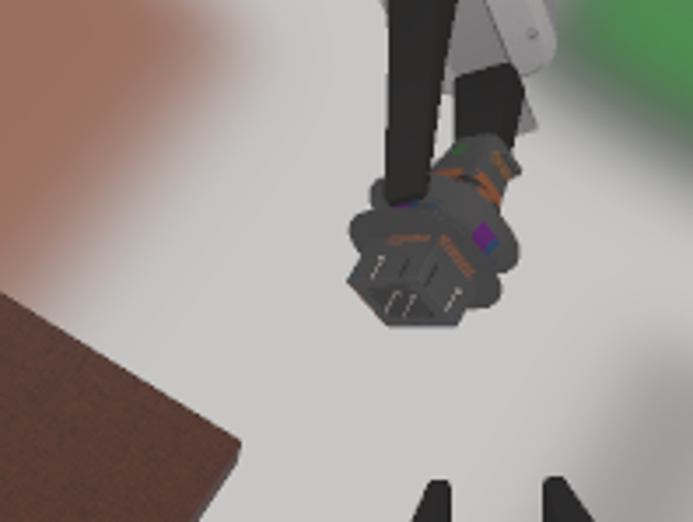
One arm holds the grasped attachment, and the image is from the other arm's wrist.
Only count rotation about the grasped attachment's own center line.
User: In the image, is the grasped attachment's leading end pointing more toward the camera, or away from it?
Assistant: Toward
